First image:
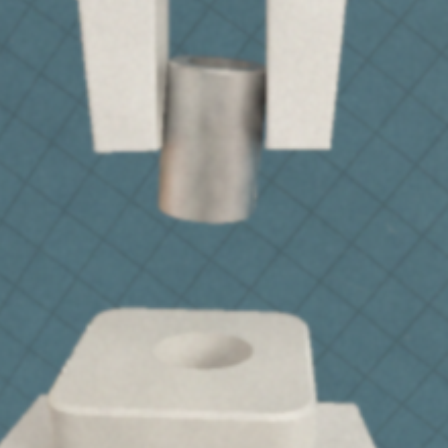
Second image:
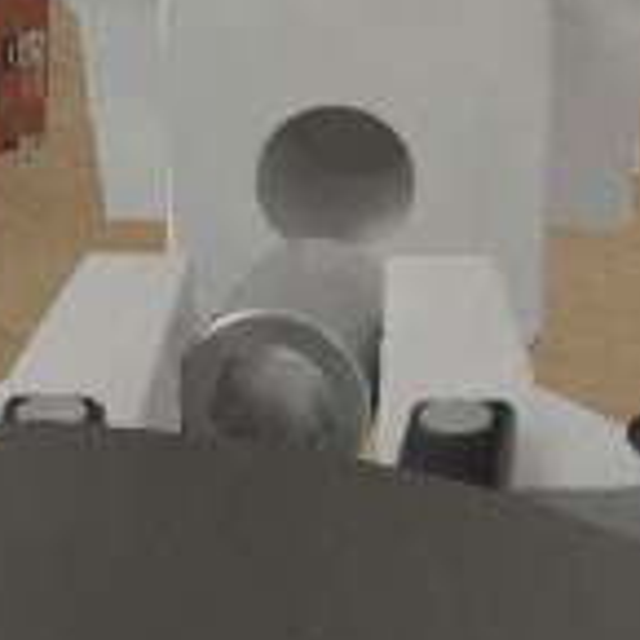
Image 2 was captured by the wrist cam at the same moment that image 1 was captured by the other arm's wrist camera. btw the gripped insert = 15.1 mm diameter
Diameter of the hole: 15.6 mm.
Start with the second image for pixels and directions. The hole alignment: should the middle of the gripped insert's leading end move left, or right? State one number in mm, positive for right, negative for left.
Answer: -1.6

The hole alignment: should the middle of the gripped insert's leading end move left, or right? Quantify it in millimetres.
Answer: left, 1.6 mm

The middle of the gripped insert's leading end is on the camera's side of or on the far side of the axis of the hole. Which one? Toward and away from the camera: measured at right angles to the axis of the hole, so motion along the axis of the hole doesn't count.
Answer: far side

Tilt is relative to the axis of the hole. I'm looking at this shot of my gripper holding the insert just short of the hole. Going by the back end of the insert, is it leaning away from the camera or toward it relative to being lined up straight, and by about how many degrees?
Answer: Toward the camera, 5°

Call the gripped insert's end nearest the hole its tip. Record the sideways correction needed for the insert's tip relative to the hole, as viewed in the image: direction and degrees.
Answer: Left, 5°

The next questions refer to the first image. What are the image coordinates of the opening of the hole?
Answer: (203, 349)

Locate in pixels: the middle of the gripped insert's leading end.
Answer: (206, 206)

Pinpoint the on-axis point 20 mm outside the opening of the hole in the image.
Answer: (204, 224)

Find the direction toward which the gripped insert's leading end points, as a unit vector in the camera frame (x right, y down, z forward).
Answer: [-0.11, 0.87, 0.48]

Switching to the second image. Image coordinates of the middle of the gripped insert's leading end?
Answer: (319, 322)

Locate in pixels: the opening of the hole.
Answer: (335, 182)

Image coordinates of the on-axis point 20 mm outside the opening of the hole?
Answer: (316, 255)

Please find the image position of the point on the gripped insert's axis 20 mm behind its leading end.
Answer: (277, 395)

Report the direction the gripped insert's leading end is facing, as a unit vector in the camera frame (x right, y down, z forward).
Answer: [0.05, -0.18, 0.98]

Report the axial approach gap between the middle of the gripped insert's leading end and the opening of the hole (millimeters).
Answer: 21.7 mm

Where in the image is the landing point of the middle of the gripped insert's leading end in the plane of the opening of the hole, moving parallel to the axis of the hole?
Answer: (338, 236)

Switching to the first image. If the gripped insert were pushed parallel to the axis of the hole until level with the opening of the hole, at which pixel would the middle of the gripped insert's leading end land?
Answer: (204, 337)

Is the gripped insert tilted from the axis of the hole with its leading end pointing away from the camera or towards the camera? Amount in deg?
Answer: away, 7°

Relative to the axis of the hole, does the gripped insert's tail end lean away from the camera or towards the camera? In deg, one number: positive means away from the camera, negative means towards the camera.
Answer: -7
